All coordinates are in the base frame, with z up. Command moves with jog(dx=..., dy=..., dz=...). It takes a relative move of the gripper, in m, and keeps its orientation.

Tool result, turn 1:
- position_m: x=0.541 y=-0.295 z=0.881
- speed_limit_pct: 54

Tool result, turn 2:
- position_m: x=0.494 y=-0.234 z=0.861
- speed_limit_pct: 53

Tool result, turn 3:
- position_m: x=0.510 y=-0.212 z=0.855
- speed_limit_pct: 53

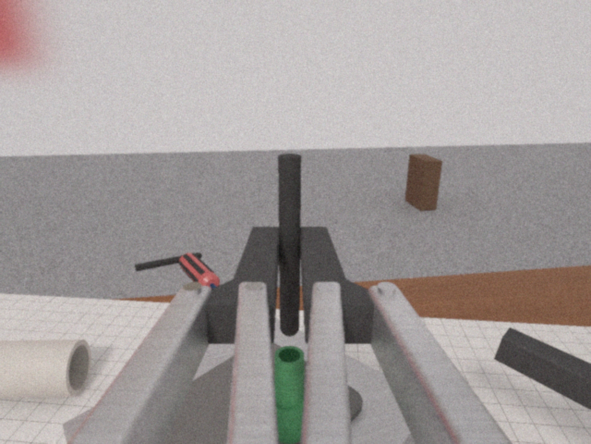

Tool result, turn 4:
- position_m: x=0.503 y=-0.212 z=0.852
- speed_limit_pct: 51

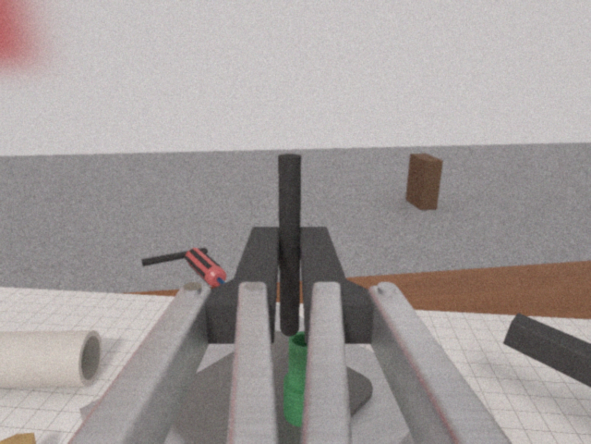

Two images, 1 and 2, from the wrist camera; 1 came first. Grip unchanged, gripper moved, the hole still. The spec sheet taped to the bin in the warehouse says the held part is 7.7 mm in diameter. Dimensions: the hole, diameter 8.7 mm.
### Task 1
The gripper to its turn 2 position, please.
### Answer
jog(dx=-0.009, dy=-0.022, dz=0.009)
